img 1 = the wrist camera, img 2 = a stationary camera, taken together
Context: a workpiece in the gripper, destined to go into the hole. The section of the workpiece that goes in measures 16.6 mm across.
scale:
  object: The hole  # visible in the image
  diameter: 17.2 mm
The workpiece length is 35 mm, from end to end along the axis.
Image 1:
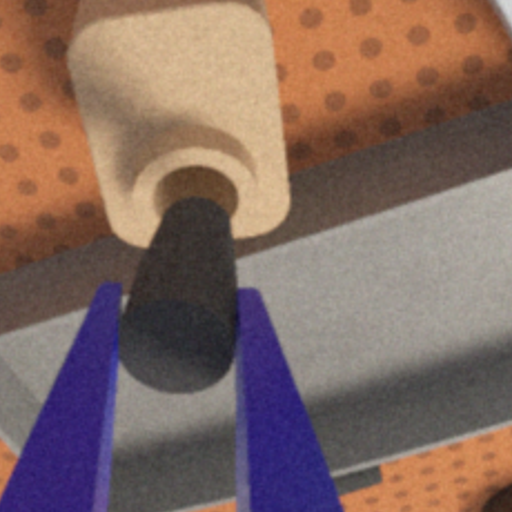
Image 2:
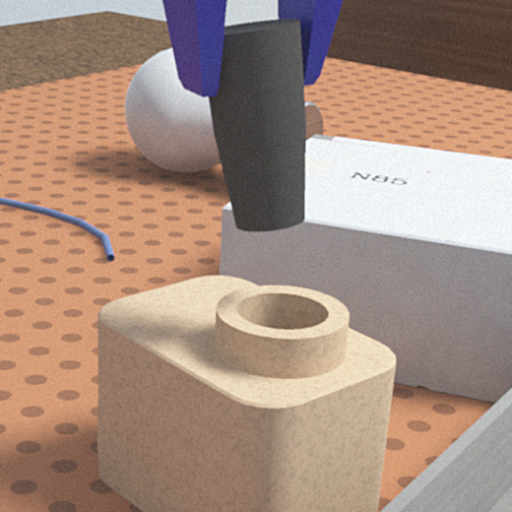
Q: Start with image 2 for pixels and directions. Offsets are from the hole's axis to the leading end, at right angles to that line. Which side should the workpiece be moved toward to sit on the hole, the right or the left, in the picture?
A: right

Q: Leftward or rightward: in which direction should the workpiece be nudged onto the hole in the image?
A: Rightward

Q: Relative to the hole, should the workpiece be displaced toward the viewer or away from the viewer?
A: Toward the viewer

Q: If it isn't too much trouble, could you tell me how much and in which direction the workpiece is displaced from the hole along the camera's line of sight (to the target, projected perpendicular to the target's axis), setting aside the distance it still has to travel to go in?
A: 4.7 mm away from the camera

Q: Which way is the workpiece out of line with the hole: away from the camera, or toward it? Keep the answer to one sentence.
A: It is out of line away from the camera.

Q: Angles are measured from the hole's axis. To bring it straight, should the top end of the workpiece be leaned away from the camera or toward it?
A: Lean it 4 degrees toward the camera.

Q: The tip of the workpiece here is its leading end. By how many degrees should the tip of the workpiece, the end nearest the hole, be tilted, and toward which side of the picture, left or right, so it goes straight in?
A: 10° to the left
